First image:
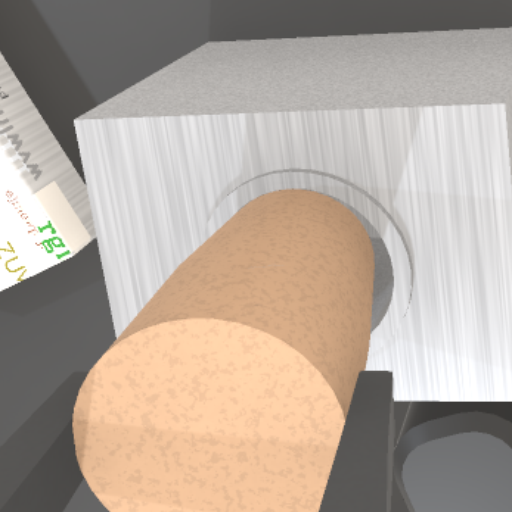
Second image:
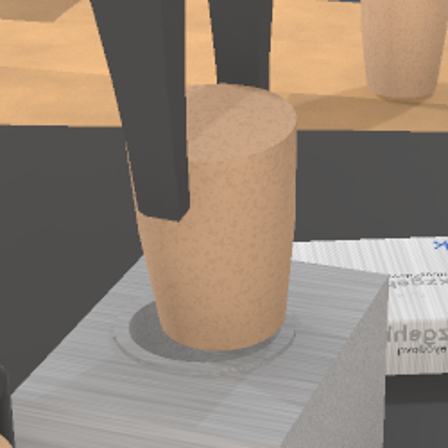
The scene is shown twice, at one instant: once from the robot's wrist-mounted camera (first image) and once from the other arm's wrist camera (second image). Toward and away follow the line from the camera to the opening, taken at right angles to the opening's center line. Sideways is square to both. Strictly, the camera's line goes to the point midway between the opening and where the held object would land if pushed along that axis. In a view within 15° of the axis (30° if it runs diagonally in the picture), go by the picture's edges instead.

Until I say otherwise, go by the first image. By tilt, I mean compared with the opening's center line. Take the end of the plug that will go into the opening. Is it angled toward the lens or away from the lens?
Away from the lens
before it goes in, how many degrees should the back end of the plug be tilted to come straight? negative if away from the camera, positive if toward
-3°
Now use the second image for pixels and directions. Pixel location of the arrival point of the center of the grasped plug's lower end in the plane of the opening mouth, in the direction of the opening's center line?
(223, 329)
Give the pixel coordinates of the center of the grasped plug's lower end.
(222, 315)
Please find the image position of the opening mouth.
(204, 325)
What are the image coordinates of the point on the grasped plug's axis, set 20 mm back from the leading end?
(216, 226)
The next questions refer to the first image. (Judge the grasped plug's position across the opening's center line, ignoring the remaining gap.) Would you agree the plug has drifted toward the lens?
Yes
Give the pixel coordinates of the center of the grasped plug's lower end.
(297, 260)
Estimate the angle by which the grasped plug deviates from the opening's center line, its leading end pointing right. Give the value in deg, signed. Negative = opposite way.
-5
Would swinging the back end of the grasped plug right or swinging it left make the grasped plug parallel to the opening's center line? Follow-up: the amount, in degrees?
left, 5°
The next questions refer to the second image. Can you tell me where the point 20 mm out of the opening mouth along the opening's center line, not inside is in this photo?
(202, 232)
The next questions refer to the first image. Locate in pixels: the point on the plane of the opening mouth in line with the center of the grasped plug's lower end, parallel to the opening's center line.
(304, 250)
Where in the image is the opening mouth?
(304, 273)
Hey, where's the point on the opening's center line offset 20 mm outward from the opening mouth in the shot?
(257, 344)
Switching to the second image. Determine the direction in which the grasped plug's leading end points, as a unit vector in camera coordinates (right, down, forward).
[0.06, 0.83, 0.56]
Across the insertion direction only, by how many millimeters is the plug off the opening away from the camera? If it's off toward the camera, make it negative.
-2 mm
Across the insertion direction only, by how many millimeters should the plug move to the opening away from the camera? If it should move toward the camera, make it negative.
+2 mm
